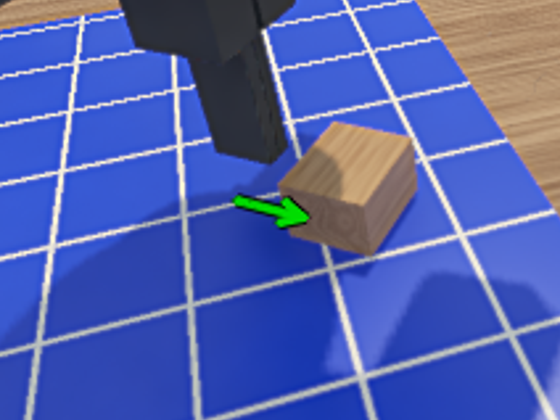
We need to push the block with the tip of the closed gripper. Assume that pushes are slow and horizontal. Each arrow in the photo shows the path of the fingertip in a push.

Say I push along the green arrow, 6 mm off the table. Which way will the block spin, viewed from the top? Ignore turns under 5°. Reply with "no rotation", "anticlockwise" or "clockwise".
anticlockwise

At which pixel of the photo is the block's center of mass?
(351, 186)

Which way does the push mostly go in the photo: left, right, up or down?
right
